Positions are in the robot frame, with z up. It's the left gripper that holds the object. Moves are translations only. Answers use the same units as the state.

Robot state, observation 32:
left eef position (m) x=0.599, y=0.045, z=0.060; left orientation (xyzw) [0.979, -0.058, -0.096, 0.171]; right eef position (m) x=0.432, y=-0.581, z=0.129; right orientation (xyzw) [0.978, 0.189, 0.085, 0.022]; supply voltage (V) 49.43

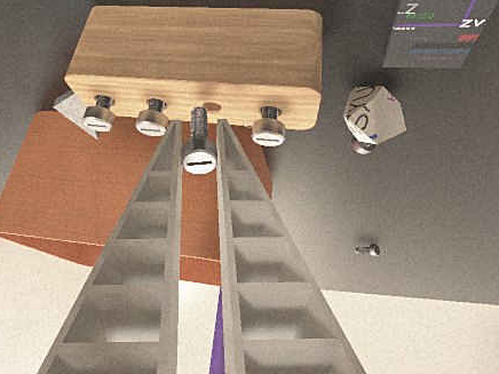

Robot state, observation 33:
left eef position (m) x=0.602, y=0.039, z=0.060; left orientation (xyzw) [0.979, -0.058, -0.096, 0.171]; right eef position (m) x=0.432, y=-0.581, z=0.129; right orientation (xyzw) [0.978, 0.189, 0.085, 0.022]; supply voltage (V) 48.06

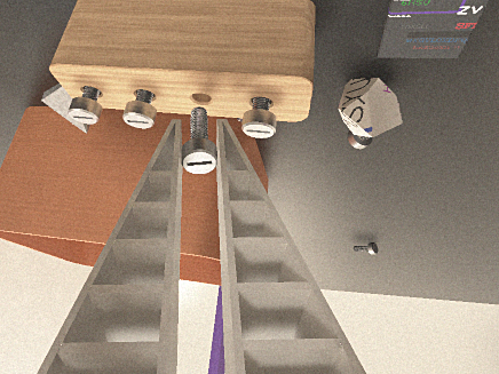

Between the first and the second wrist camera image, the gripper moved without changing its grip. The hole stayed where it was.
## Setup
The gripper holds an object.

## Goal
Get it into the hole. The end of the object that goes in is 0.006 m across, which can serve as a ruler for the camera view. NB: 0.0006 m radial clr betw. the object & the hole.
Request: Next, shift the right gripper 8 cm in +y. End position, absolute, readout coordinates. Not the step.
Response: x=0.432, y=-0.501, z=0.129

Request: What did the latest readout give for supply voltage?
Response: 48.06 V

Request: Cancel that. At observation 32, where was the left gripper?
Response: x=0.599, y=0.045, z=0.060
